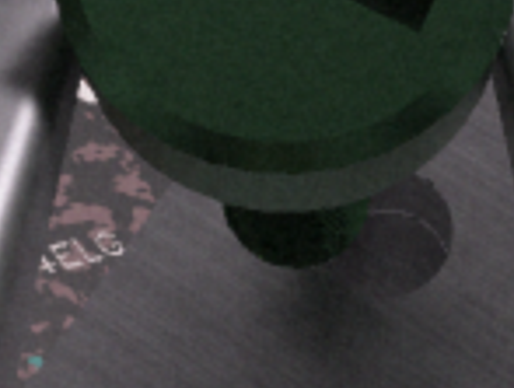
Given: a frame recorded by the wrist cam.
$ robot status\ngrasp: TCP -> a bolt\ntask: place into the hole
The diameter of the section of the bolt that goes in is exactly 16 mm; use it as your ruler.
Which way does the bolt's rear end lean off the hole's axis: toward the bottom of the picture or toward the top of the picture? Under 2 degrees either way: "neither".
neither
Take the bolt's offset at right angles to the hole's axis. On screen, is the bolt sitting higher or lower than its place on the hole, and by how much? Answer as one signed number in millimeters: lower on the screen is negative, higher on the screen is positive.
-1.6 mm
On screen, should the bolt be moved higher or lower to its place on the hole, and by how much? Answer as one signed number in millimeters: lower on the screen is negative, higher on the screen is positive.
+1.6 mm
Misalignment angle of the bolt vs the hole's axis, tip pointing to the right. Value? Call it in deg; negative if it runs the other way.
-3
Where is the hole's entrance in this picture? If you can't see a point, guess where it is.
(383, 229)
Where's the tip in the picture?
(296, 198)
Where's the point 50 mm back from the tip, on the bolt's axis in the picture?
(290, 55)
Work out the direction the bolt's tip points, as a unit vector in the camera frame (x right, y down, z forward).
[0.01, 0.32, 0.95]
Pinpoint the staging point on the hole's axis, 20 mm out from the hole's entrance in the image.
(380, 187)
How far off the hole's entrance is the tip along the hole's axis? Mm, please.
Can't tell exactly from nearly end-on: about 11 to 32 mm. A look from the side would settle it.
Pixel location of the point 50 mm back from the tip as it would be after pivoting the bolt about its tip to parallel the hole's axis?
(252, 42)
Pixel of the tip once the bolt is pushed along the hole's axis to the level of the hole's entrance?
(308, 243)
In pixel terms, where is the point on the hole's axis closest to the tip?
(379, 182)
